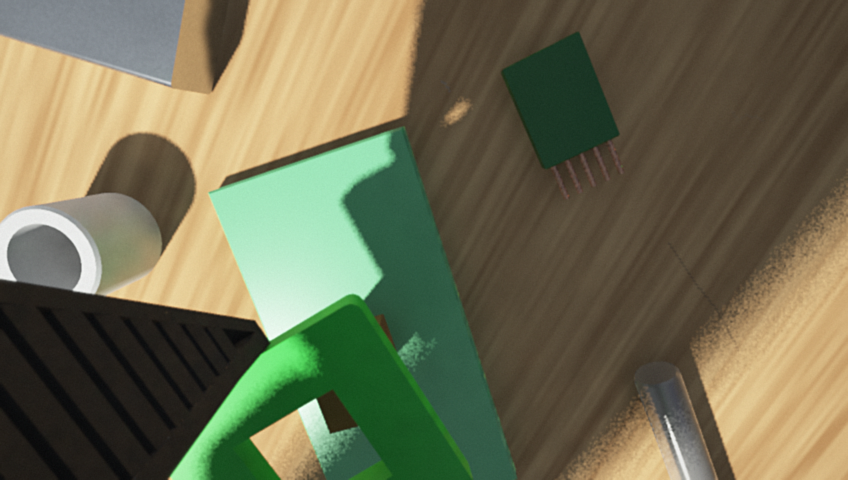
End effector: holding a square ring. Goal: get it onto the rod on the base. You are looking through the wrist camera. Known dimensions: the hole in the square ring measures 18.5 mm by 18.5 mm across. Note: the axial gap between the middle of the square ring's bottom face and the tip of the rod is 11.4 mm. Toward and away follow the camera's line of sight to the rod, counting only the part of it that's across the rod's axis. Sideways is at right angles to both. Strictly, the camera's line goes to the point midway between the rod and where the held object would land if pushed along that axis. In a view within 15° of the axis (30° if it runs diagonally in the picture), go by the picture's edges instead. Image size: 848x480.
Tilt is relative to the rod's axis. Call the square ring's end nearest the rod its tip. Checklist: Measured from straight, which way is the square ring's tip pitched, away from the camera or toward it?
The tip is pitched 4° away from the camera.
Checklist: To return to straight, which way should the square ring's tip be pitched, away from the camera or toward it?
The tip should be pitched 4° toward the camera.
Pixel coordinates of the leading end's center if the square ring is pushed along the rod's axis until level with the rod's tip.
[333, 405]
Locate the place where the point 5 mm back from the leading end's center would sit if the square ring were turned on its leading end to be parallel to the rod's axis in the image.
[310, 460]
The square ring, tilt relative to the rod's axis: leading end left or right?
left
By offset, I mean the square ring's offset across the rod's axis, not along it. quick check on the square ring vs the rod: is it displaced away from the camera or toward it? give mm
away from the camera, 1.7 mm
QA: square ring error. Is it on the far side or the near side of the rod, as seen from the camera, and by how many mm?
Far side, 1.7 mm
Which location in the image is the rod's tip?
[346, 402]
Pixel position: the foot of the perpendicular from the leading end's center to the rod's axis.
[333, 437]
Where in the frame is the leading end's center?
[318, 441]
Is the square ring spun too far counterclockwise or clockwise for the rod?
Counterclockwise
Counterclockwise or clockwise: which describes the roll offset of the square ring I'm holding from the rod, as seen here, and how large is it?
Counterclockwise, 12°.
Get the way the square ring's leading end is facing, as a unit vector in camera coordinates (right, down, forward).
[-0.10, -0.19, 0.98]
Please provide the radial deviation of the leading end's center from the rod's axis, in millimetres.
2.8 mm
